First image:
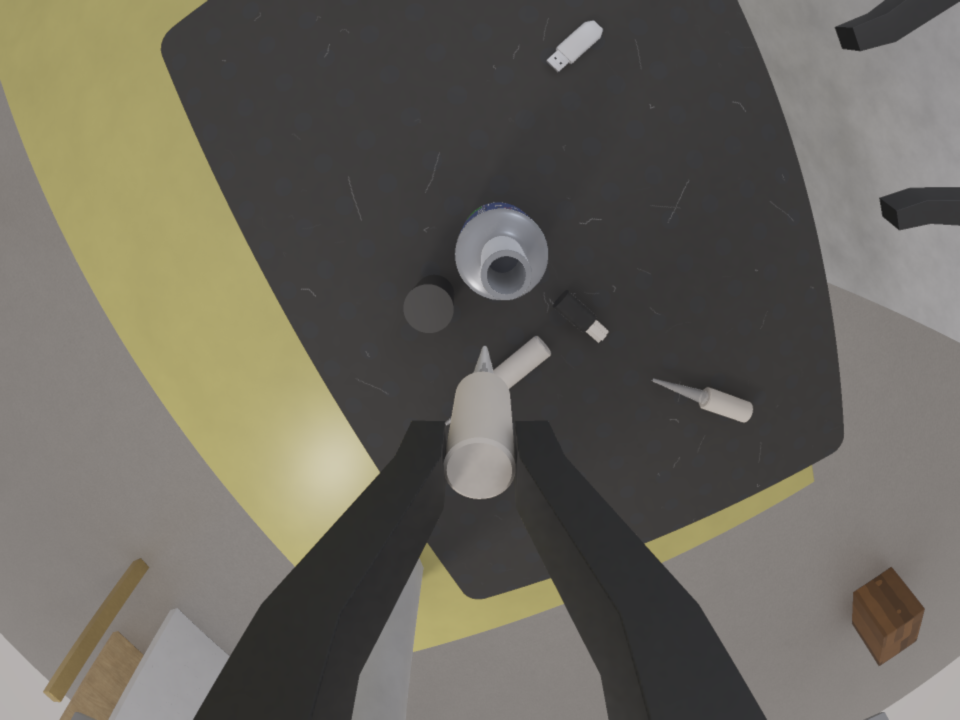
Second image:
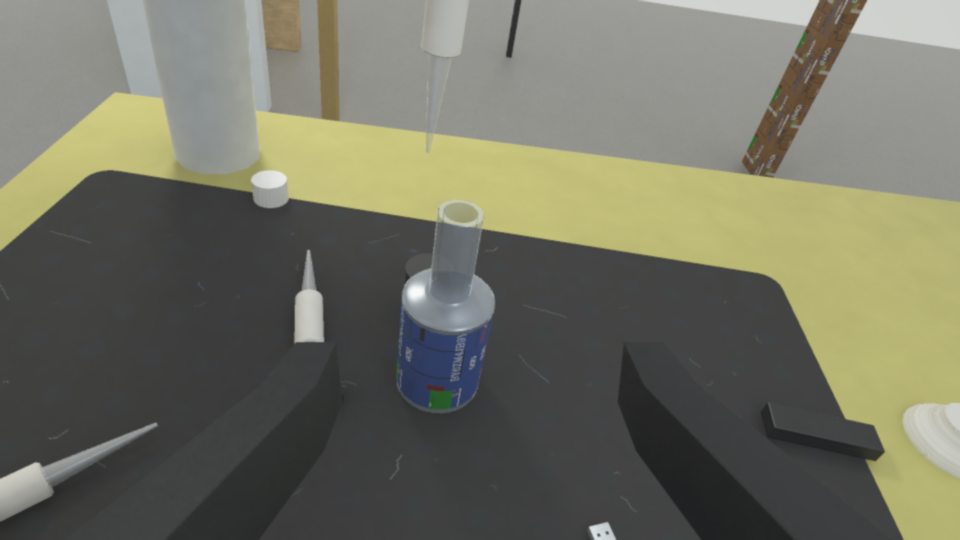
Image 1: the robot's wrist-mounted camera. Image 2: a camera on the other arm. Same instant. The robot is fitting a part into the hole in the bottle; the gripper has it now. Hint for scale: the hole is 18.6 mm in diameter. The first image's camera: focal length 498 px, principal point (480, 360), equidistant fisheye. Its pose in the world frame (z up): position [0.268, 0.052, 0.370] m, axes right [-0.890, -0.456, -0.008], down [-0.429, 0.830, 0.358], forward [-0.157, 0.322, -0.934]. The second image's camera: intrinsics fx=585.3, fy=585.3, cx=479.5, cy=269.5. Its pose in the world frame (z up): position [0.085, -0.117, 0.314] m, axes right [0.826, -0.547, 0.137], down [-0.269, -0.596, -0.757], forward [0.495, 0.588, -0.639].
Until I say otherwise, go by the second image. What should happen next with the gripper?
Tilt the part's rear end 2 degrees to the left, pivoting on its leading end. Move the part 21 mm to the right and 23 mm nearer to the camera. Then push it straight in.
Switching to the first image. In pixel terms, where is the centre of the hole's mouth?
(506, 275)
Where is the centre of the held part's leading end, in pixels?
(484, 348)
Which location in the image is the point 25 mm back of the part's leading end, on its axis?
(484, 367)
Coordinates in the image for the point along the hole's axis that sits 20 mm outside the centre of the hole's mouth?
(508, 284)
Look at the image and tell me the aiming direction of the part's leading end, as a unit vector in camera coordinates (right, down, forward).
[0.02, -0.33, 0.94]
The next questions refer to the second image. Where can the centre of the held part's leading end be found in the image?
(427, 151)
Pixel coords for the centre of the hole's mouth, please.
(461, 212)
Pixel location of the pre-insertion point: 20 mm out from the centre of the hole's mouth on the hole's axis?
(465, 180)
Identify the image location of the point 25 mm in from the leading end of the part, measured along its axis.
(433, 108)
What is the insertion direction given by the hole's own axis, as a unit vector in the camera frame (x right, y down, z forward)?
[-0.14, 0.76, 0.64]
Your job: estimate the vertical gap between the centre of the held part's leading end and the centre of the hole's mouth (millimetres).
20 mm
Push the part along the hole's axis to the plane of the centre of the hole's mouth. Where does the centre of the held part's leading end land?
(424, 184)
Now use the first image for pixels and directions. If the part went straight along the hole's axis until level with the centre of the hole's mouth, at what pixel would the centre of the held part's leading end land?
(484, 334)
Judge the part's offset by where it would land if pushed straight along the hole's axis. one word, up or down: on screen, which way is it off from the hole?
down
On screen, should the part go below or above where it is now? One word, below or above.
above
